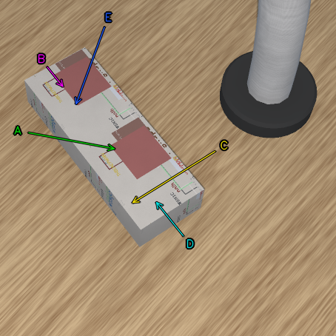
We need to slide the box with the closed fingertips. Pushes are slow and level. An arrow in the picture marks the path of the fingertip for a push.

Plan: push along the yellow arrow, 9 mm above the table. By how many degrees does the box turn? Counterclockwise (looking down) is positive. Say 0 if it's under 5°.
-27

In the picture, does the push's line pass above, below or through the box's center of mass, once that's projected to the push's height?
Below it

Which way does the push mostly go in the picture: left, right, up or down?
left

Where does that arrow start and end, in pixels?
From (215, 151) to (132, 202)
